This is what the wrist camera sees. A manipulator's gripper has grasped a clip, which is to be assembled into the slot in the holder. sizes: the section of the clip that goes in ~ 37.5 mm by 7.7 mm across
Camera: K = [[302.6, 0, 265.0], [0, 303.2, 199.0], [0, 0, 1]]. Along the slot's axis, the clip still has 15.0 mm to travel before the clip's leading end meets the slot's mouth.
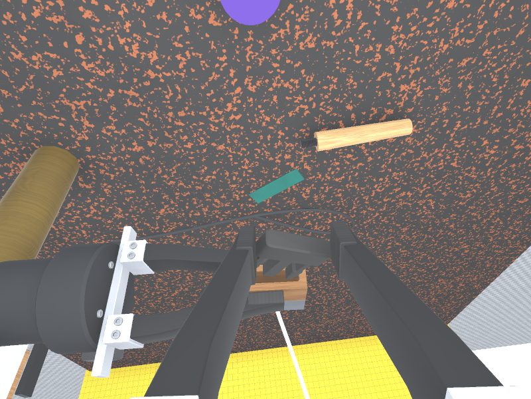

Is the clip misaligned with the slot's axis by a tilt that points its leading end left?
Yes
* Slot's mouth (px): [271, 276]
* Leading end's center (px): [267, 270]
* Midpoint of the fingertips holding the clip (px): [293, 241]
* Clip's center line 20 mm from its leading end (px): [281, 259]
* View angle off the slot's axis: 20°
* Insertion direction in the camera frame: [0.06, 0.56, 0.83]
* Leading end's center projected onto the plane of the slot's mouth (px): [268, 278]
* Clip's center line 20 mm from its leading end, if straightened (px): [266, 258]
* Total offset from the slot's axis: 2.4 mm
